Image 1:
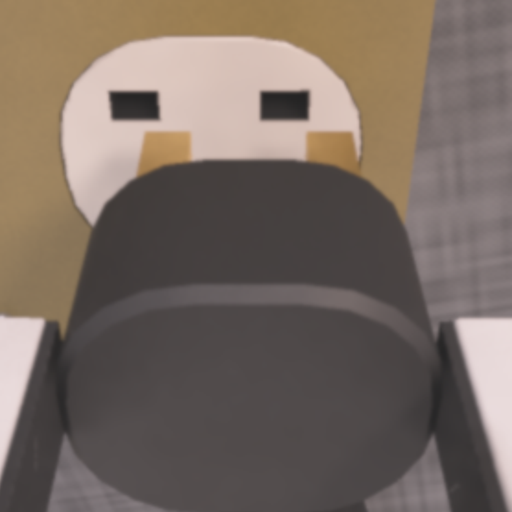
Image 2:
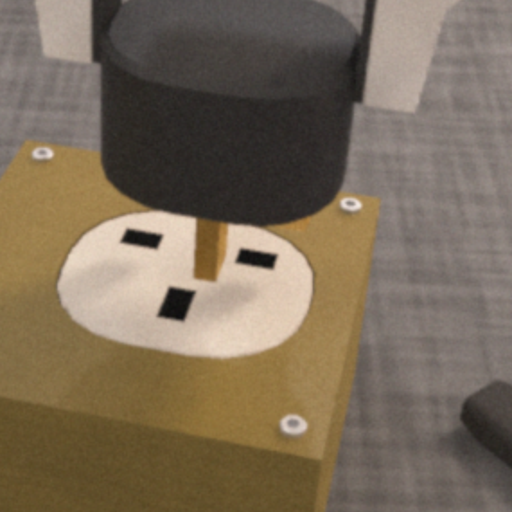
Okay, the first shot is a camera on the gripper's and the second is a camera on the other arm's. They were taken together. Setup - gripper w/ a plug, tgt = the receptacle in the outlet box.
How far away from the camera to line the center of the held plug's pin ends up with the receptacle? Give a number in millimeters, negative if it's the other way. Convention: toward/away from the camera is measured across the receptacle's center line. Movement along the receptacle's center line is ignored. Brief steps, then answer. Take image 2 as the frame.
Image 2: leading end at (219, 244), receptacle at (186, 278)
Image 1: leading end at (248, 199), receptacle at (211, 161)
Let g be the gap along the axis, d the offset away from image 2's camera, and s the offset to the right in image 2
s ≈ 5.5 mm
In image 2 it looks 6.3 mm out along the axis: 0.79 g + 0.61 d - 0.01 s = 6.3
In image 1 it looks 5.1 mm out along the axis: 0.53 g - 0.82 d - 0.24 s = 5.1
Solving: g = 9.4 mm, d = -1.8 mm
Answer: 1.8
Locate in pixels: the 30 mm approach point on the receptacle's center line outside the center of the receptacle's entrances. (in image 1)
(202, 288)
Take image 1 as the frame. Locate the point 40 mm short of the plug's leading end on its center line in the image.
(248, 412)
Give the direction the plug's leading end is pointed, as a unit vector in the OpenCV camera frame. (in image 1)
[0.01, -0.59, 0.80]
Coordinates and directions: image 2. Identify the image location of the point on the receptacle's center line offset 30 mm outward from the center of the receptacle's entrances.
(193, 136)
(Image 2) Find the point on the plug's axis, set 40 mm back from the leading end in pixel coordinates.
(232, 37)
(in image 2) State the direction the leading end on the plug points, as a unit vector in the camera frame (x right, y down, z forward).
[-0.04, 0.79, 0.61]
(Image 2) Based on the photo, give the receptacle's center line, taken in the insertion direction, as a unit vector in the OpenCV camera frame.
[-0.04, 0.79, 0.61]
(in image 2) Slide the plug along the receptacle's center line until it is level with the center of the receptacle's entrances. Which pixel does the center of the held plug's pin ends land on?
(216, 286)
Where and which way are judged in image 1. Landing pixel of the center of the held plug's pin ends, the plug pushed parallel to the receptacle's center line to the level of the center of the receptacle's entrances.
(248, 164)
